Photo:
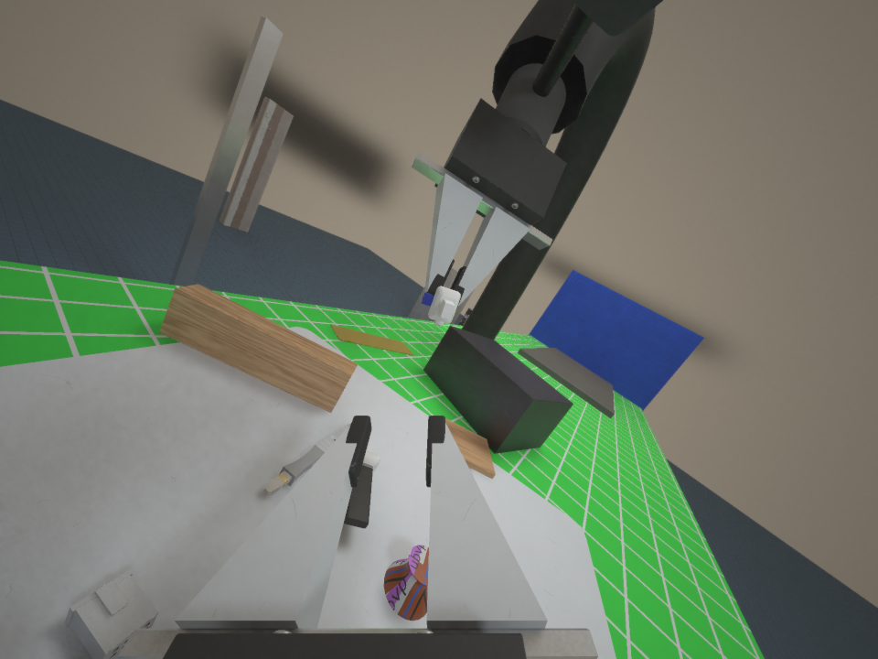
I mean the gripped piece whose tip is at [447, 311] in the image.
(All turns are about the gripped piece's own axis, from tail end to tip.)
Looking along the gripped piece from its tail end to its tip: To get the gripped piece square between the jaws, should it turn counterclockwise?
yes
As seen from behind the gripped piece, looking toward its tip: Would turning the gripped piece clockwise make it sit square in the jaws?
no
